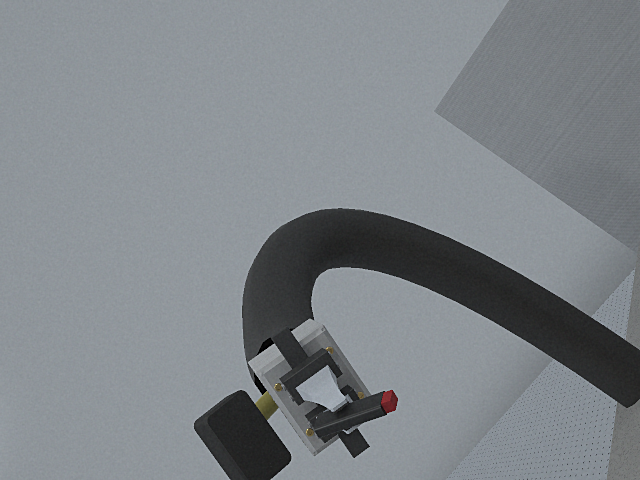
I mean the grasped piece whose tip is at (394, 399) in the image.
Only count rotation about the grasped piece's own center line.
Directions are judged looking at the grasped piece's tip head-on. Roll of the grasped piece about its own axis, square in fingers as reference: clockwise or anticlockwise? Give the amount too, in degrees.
11 degrees anticlockwise
